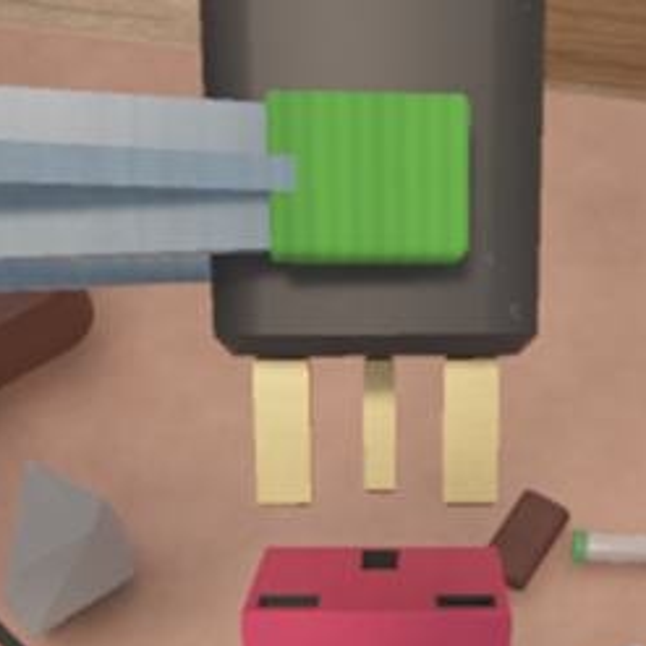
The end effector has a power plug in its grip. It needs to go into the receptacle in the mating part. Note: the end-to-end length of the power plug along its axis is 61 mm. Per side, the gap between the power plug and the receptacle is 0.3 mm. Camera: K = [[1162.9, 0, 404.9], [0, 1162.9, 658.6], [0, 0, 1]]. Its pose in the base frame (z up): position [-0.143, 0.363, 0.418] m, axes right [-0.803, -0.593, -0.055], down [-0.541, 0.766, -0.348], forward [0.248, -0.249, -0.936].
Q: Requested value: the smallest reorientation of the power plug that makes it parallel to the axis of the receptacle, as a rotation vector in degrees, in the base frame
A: [-7, -5, -1]
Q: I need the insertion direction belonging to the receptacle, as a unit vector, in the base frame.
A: [-0.40, 0.61, -0.68]
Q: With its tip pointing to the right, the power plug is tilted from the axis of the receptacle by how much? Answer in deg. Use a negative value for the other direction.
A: 0
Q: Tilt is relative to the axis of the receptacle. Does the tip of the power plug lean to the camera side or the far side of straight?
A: It leans to the camera side, by 8°.
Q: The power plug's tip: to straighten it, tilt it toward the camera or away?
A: Away, by 8°.
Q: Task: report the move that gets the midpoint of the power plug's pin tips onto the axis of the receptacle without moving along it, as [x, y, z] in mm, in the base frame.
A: [0.3, 0.0, -0.2]
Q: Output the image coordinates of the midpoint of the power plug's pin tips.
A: (379, 496)
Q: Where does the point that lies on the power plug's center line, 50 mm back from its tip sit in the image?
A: (375, 69)
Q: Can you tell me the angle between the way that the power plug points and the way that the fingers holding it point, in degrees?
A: 90°
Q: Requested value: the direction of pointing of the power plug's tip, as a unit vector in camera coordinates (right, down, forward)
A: [0.00, 0.97, 0.25]
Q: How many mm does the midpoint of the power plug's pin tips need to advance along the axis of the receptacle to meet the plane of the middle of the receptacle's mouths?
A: 10.9 mm
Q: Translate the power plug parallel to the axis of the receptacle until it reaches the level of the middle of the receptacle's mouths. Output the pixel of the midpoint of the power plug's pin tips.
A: (380, 576)
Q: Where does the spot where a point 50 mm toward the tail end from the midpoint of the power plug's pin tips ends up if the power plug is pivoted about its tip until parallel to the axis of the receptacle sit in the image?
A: (375, 58)
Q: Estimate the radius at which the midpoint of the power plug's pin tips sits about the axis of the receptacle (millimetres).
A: 0.3 mm
